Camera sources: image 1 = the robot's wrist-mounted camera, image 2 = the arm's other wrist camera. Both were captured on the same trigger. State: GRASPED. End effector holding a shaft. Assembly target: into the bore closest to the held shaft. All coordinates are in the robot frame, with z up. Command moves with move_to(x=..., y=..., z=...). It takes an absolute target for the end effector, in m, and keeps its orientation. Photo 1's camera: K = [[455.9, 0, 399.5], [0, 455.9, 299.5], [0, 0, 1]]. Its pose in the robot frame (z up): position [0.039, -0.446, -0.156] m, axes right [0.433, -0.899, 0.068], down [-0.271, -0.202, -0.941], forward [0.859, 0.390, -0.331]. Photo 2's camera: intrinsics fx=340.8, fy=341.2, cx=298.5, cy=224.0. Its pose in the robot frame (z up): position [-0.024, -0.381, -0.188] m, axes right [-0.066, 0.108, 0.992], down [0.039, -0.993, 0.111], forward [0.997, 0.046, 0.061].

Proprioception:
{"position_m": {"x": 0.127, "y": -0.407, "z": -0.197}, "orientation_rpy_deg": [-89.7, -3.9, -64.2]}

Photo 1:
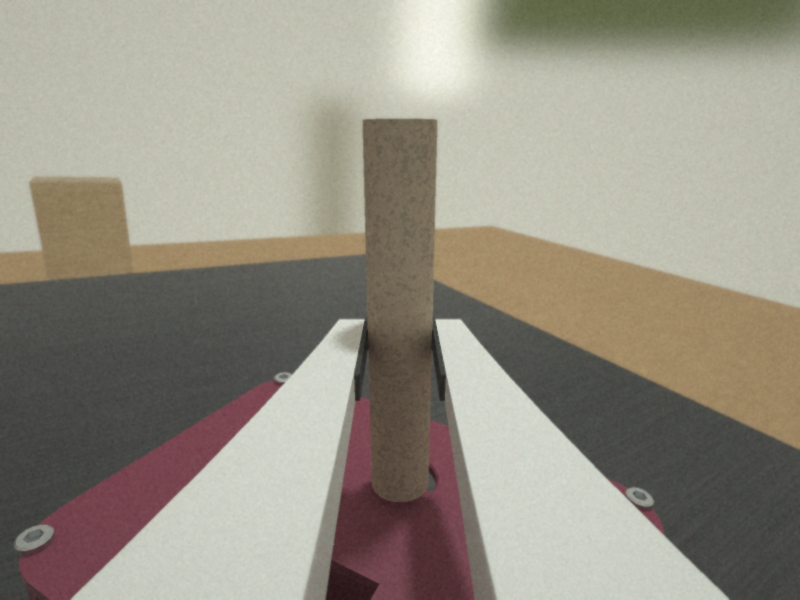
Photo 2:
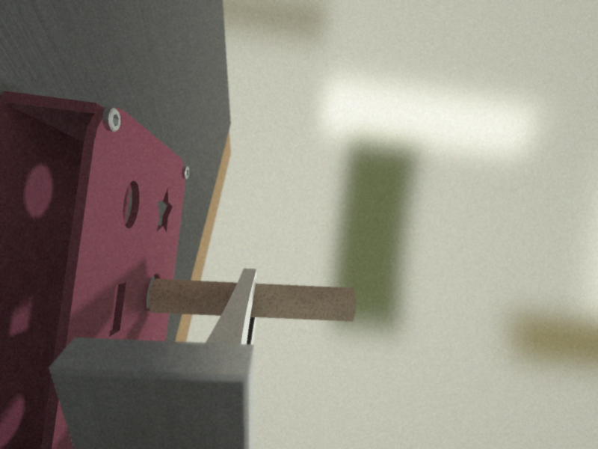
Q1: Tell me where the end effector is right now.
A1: {"x": 0.127, "y": -0.407, "z": -0.197}
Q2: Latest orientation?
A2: [-89.7, -3.9, -64.2]
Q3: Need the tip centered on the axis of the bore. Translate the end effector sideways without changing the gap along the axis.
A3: move_to(x=0.132, y=-0.407, z=-0.197)
